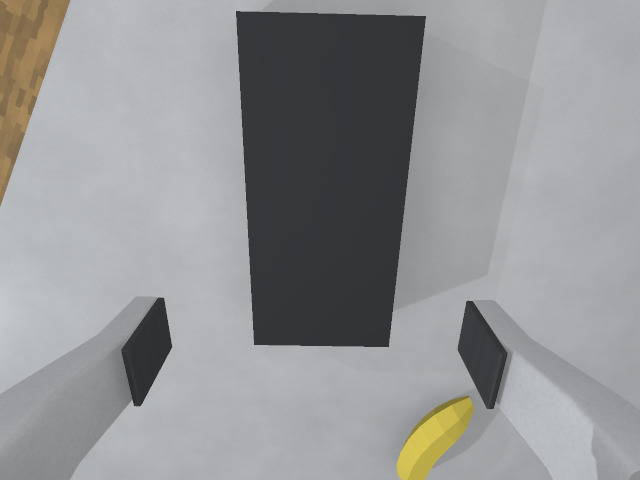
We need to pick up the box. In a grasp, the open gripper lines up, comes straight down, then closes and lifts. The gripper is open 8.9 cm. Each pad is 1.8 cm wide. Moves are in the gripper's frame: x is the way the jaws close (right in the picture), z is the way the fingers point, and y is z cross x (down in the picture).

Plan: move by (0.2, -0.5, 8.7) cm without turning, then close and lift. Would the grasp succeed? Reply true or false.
false

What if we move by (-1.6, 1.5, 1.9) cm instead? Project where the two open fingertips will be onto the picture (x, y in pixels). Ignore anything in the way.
(149, 325) and (394, 327)

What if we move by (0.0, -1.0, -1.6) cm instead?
(141, 325) and (488, 328)

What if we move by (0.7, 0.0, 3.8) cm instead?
(221, 265) and (447, 268)

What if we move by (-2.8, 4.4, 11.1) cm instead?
(196, 274) and (343, 276)

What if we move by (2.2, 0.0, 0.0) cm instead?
(242, 323) and (533, 326)

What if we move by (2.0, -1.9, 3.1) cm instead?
(248, 226) and (496, 229)

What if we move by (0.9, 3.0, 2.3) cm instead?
(224, 351) and (453, 353)

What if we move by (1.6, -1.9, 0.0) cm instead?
(216, 266) and (528, 269)
